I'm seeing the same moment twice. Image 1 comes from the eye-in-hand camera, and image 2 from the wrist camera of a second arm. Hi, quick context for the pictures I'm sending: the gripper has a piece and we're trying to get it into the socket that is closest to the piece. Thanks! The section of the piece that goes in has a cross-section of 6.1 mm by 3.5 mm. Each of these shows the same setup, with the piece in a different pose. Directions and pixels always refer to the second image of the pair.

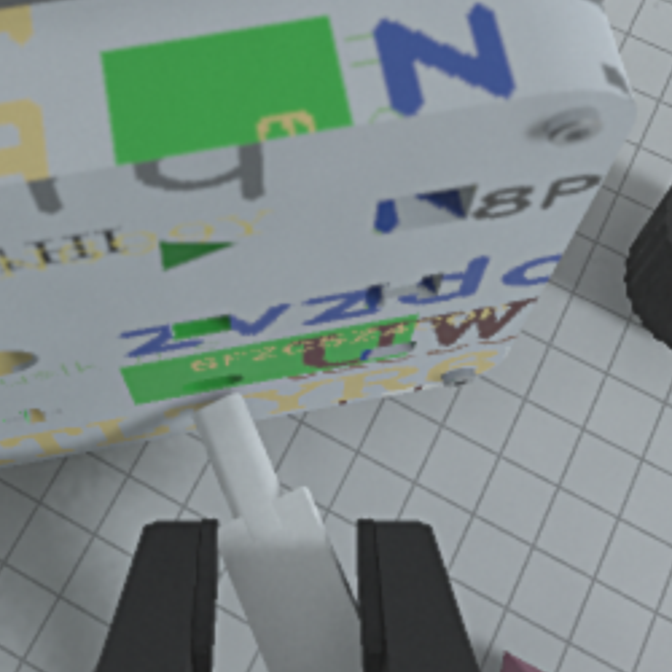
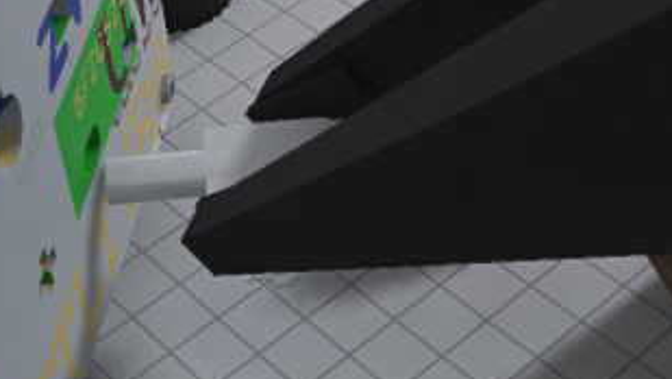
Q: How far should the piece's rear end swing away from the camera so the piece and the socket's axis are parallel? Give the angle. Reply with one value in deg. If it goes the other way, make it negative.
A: -10

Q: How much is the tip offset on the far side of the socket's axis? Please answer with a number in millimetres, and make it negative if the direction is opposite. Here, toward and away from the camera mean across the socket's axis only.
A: 4.0

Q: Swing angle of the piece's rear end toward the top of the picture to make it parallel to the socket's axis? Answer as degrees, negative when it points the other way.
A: -10

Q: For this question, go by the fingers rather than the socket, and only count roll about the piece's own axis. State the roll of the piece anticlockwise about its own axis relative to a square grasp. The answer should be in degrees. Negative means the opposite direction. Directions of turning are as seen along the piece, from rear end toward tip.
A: 13

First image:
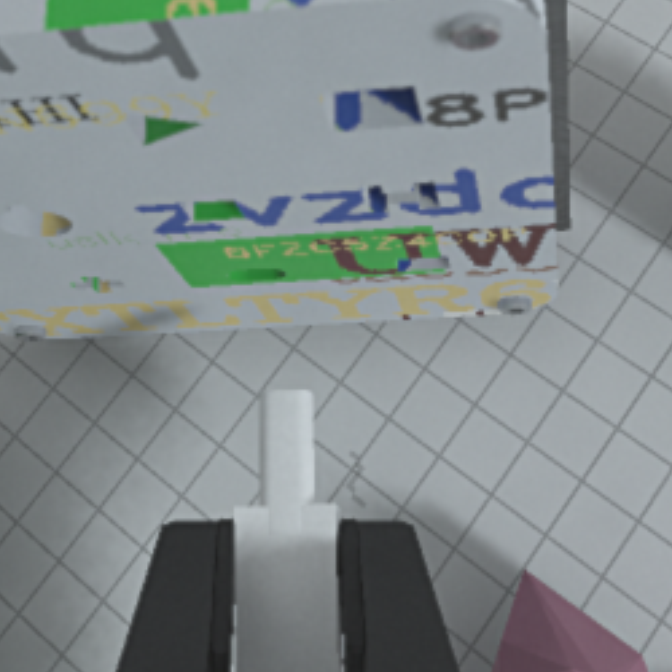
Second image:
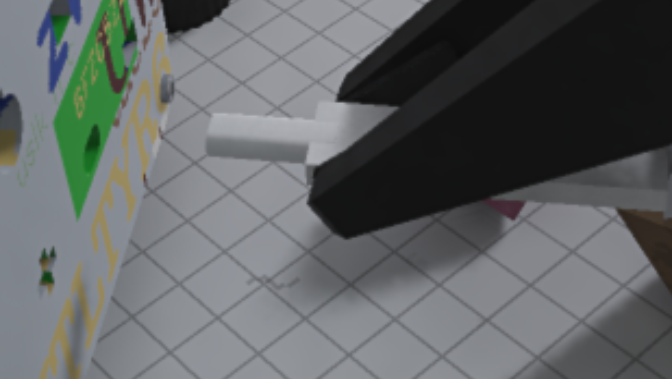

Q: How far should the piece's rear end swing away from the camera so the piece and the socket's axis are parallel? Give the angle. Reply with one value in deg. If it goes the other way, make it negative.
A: -1

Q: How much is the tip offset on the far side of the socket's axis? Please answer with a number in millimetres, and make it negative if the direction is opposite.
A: 2.3

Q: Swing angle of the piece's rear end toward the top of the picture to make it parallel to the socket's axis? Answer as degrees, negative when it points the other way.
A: 1

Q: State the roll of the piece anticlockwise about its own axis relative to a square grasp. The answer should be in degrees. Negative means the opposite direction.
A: 9

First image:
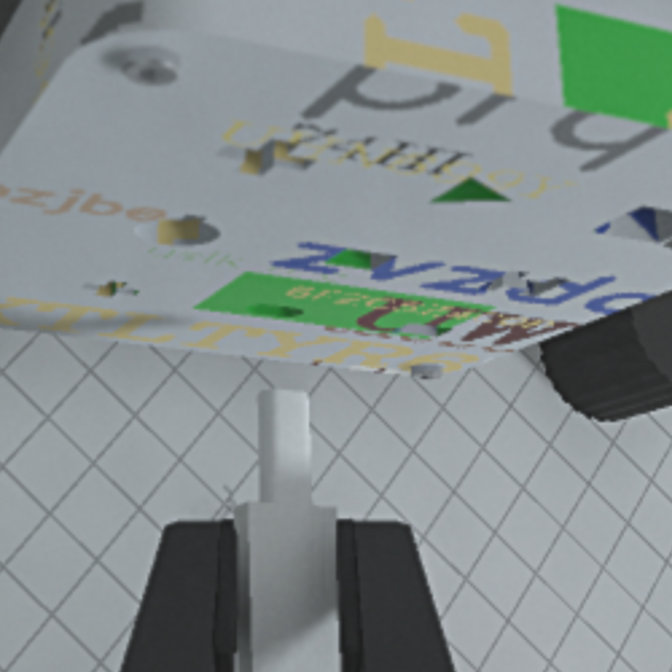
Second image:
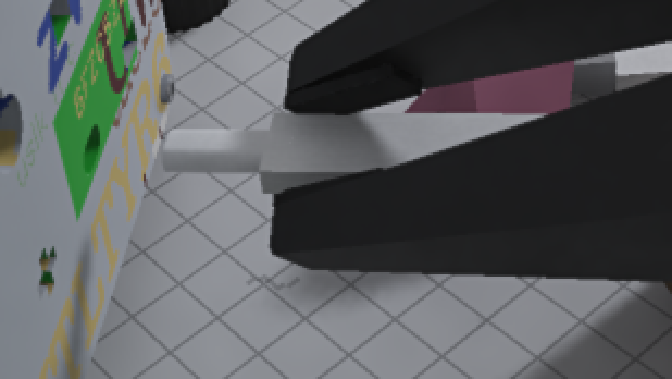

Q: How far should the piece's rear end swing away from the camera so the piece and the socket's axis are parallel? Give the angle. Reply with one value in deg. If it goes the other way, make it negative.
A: 1

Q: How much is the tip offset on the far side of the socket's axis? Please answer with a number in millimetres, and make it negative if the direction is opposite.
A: 1.9

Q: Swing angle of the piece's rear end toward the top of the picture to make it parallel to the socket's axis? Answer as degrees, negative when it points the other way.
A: -3

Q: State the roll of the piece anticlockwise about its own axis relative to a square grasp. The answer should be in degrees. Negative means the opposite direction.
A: -29
